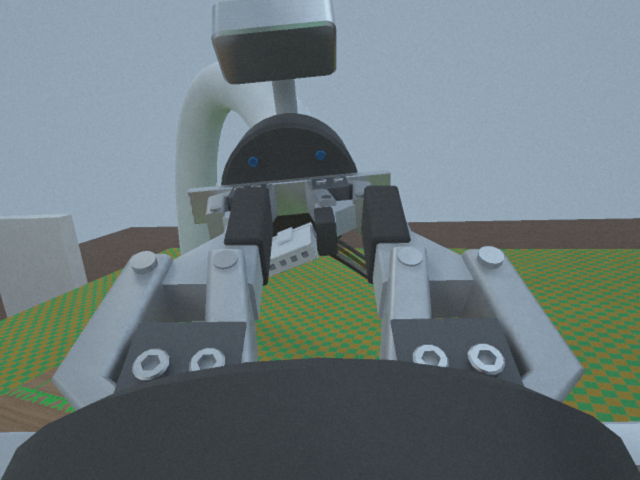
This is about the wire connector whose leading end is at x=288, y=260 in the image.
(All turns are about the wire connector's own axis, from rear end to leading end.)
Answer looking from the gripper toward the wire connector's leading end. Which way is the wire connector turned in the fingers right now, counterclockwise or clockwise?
clockwise

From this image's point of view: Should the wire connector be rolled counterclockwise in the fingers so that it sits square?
no
